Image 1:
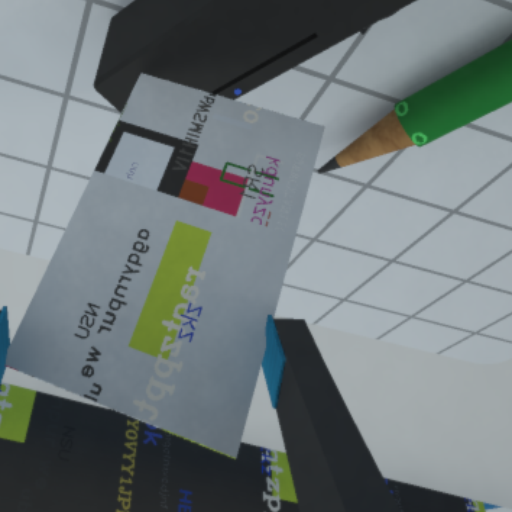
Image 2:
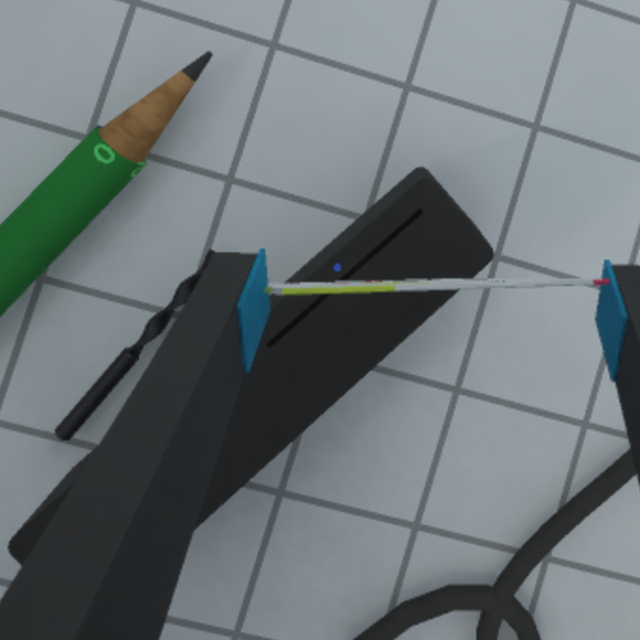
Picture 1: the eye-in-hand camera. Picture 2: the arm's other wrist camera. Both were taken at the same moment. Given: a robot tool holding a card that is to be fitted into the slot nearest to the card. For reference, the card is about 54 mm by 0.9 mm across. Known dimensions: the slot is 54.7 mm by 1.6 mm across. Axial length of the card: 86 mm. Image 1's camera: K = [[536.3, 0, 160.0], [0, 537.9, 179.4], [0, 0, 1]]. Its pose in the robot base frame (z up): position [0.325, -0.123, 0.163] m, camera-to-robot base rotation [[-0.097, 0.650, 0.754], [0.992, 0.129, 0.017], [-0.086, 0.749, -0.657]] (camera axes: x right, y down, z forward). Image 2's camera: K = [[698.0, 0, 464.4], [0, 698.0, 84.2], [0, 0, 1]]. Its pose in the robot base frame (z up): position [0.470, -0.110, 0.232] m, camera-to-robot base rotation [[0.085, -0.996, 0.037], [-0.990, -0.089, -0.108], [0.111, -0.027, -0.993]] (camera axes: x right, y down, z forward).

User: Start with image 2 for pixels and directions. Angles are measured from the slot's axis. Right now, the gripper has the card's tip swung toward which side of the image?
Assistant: Left
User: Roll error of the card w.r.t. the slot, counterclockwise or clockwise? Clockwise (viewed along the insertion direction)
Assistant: Clockwise
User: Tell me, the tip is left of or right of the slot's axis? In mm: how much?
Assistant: 0.2 mm right
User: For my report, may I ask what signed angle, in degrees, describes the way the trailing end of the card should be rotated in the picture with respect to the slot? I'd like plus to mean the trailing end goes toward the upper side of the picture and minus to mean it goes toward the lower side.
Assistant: -13°
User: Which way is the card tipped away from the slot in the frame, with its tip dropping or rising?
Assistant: dropping
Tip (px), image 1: (230, 99)
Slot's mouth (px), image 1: (230, 83)
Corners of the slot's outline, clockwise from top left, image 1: (159, 121), (312, 34), (315, 38), (163, 124)
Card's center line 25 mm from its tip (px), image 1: (202, 172)
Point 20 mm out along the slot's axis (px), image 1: (230, 130)
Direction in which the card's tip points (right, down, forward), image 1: [0.34, -0.83, 0.43]
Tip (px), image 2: (345, 283)
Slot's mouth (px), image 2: (346, 277)
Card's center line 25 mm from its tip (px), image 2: (367, 283)
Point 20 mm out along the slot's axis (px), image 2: (341, 297)
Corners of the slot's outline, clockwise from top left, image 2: (268, 342), (417, 209), (421, 214), (272, 346)
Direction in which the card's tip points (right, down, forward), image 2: [-0.36, 0.25, 0.90]
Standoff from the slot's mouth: 7.0 mm
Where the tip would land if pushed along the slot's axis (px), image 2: (346, 276)
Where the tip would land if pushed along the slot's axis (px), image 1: (230, 83)
